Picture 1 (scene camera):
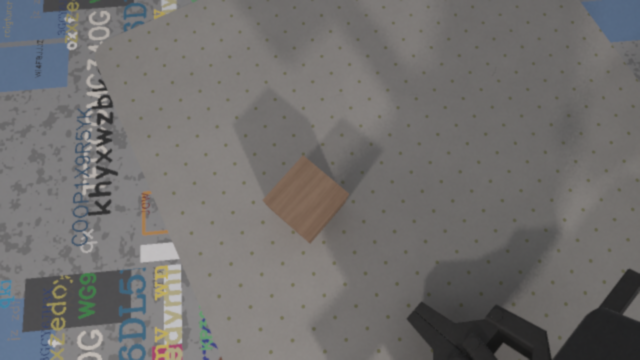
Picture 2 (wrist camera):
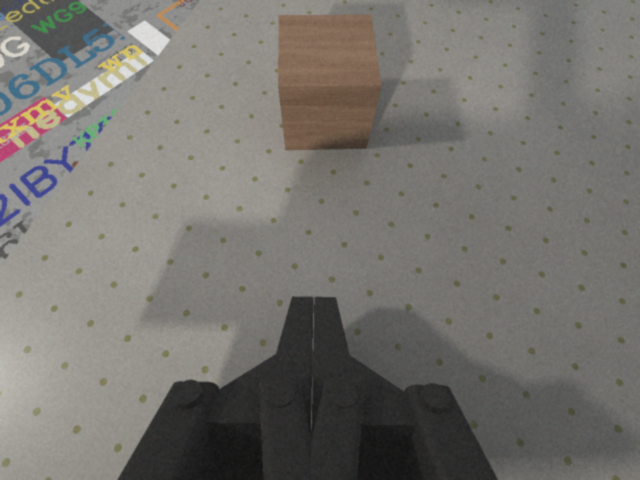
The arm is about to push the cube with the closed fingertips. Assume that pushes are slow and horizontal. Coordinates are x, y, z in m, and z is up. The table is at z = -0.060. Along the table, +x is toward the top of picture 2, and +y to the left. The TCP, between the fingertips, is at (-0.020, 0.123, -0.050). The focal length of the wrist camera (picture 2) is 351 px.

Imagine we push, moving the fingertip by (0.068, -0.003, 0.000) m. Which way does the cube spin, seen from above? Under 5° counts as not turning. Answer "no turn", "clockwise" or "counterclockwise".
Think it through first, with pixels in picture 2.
The push goes from (313, 329) to (325, 114).
In picture 2, it goes mostly up.
The center of mass is at (325, 86). Projected to the push's height, it's at (325, 96).
The push's line passes through the center of mass.
Pushing up, through the center of mass, slides it with almost no turn.
Answer: no turn
